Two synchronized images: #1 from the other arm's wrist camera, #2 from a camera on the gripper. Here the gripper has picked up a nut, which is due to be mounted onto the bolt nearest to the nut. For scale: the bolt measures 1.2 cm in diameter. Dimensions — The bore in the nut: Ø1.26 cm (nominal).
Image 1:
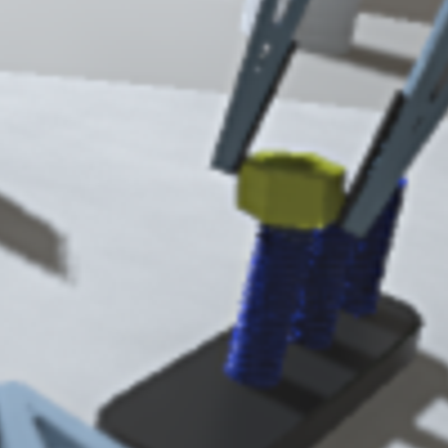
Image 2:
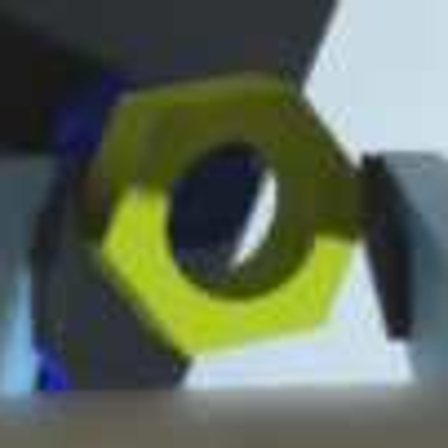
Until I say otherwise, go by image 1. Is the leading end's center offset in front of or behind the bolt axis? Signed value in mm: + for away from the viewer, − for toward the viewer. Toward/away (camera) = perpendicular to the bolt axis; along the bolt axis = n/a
0.9

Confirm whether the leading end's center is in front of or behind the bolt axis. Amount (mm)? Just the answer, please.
behind, 0.9 mm

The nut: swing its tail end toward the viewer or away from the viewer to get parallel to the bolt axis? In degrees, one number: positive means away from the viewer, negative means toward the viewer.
-1

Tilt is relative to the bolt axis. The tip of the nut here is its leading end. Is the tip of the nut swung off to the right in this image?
Yes.
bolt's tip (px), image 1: (286, 224)
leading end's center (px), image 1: (288, 212)
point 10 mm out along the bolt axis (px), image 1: (296, 179)
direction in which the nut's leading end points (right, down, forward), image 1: [-0.07, 0.92, 0.39]
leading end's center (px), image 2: (201, 199)
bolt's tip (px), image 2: (191, 185)
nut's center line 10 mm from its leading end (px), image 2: (243, 220)
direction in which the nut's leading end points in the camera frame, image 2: [-0.45, -0.09, 0.89]
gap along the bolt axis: 2.5 mm
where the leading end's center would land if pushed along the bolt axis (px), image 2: (194, 195)
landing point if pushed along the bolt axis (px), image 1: (285, 223)
